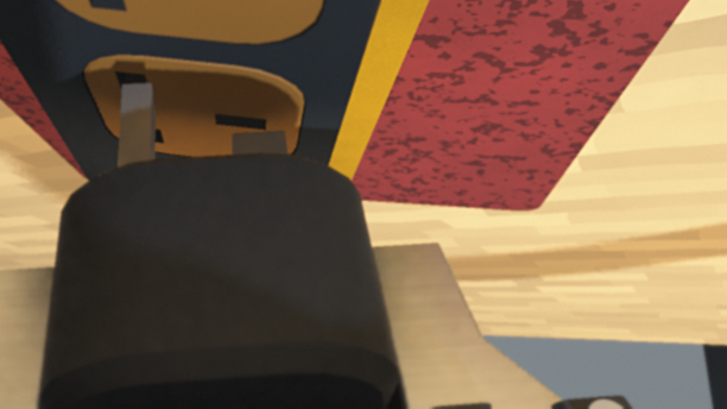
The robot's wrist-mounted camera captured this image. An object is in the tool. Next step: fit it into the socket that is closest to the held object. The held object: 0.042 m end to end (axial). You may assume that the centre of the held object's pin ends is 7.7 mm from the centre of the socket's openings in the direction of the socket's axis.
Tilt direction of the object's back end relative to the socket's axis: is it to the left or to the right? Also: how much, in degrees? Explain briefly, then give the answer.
Leading end at (209, 140)
30 mm back along its center line: (218, 330)
If it were straight, that would be at (178, 346)
The difference has a component of 35.5 px to the right
At about 7.69 px/mm, that's 35.5 / 7.69 = 4.6 mm
Its back end leans asin(4.6 / 30) = 9° that way, so its leading end points to the left
Answer: Right, 9 degrees
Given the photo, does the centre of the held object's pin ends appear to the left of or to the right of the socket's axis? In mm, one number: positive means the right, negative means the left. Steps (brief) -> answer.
Leading end at (209, 140), socket at (197, 117)
Gap along the axis ≈ 7.7 mm
Pushed straight in, it lands at (215, 95)
Its miss has a component of 15.3 px to the right
Scale that way ≈ 6.09 px/mm
Offset = 15.3 / 6.09 = 2.5 mm
Answer: 2.5
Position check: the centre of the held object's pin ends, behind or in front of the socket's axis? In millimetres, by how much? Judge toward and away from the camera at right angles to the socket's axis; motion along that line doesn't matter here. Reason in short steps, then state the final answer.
Leading end at (209, 140), socket at (197, 117)
Gap along the axis ≈ 7.7 mm
Pushed straight in, it lands at (215, 95)
Its miss has a component of 24.2 px toward the viewer
Scale that way ≈ 2.44 px/mm
Offset = 24.2 / 2.44 = 9.9 mm
Answer: In front, 9.9 mm
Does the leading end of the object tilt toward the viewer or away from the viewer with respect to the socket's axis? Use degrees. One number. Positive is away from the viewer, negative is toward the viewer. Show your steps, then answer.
If it were straight, the object would be seen about 69° from end-on
It's seen about 52° from end-on
Its back end leans 69 - 52 = 17° toward the viewer, so its leading end points away from the viewer
Answer: 17
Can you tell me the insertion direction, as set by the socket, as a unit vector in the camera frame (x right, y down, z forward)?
[0.12, -0.89, 0.43]
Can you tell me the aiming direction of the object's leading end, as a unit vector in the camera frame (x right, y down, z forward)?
[-0.07, -0.74, 0.67]
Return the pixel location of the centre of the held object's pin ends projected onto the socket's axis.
(190, 159)
